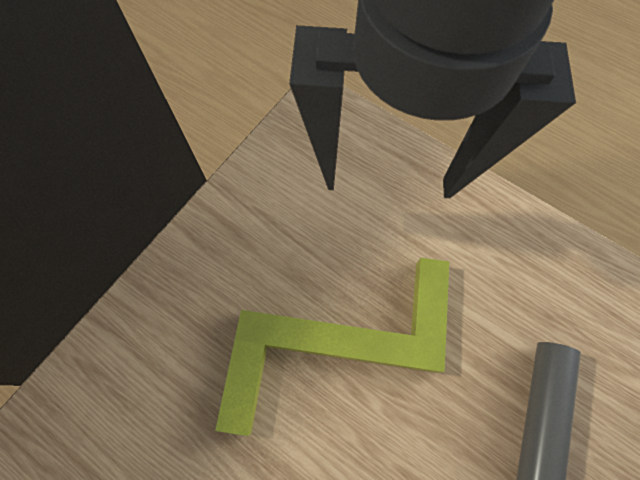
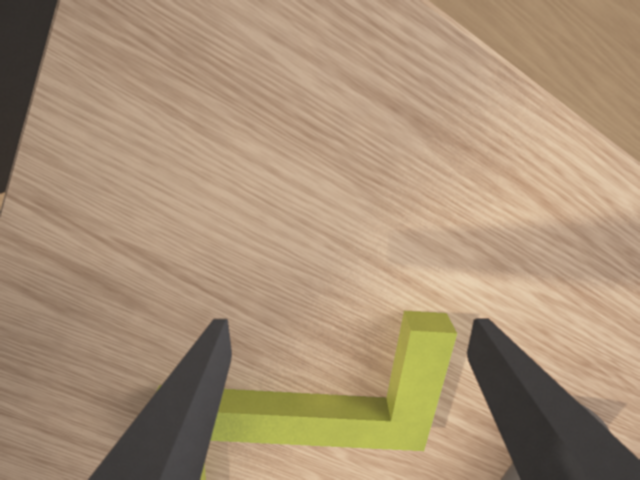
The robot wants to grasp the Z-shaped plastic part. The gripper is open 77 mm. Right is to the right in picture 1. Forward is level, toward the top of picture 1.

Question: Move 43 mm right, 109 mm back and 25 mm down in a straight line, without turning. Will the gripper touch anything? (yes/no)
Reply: no
